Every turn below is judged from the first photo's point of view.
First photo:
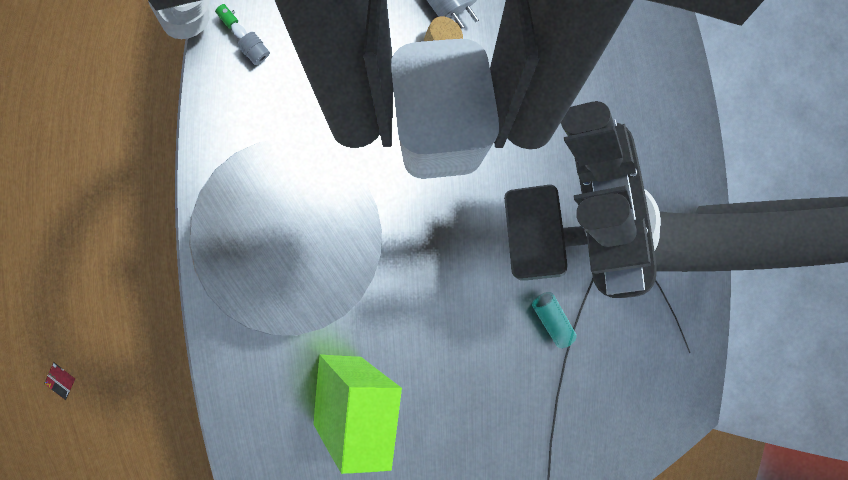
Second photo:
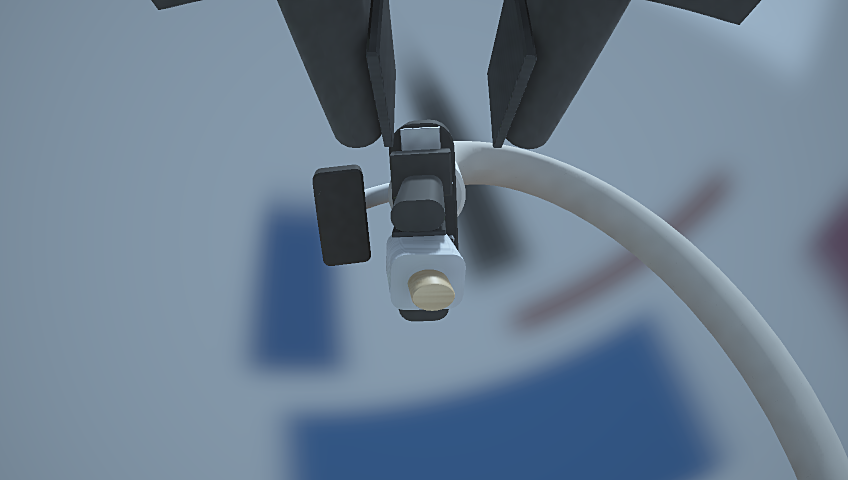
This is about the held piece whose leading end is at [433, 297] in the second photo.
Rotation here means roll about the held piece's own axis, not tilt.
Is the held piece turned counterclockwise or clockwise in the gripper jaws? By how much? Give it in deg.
6° counterclockwise
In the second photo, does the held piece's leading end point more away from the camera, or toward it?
toward
